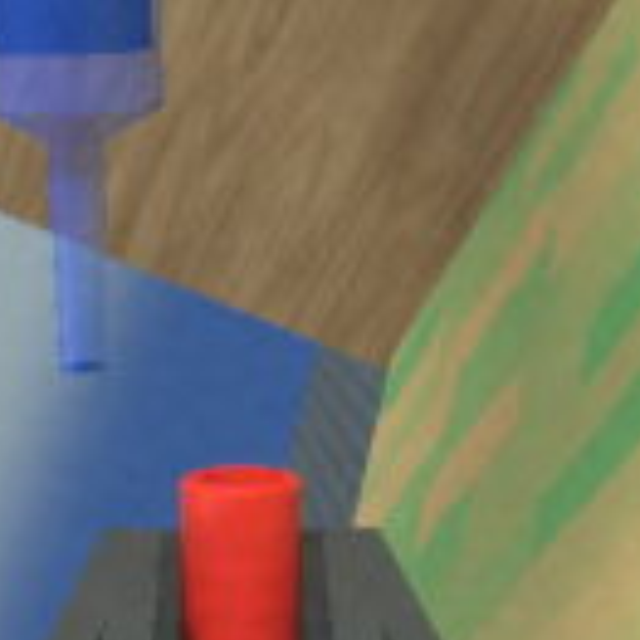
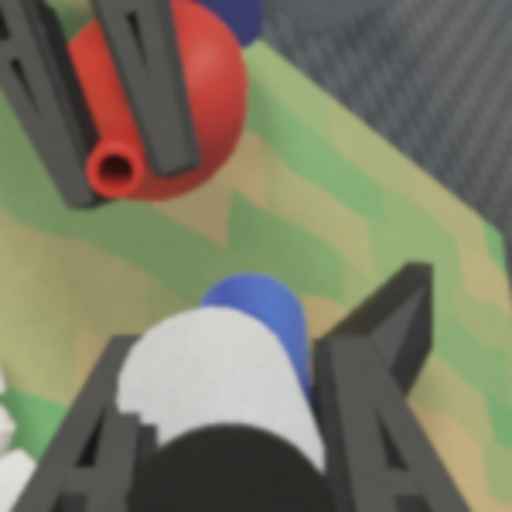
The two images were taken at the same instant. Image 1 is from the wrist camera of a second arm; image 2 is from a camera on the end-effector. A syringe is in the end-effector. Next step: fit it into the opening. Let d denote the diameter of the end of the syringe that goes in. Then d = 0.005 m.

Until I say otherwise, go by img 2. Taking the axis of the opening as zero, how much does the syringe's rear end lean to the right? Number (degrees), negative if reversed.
-2
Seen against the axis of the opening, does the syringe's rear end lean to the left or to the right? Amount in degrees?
Left, 2 deg
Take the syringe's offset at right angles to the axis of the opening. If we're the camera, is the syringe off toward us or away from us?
away from us
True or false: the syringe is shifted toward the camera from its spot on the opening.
False
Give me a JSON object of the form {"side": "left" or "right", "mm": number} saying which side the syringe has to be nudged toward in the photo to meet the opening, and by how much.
{"side": "left", "mm": 25}
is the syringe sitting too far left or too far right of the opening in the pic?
too far right
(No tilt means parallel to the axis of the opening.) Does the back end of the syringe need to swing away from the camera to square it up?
Yes
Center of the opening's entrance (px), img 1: (241, 477)
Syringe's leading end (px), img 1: (83, 367)
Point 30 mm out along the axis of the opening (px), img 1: (239, 77)
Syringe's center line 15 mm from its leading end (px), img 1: (77, 200)
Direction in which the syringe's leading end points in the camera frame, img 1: [0.02, 0.99, 0.10]
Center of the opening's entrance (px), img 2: (115, 171)
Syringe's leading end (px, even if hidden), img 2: (253, 289)
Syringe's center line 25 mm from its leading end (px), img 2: (249, 333)
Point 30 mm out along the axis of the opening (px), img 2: (89, 225)
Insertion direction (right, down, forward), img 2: [0.02, -0.13, 0.99]
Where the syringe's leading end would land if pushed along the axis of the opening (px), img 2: (253, 279)
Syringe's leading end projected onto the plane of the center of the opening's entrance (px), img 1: (83, 421)
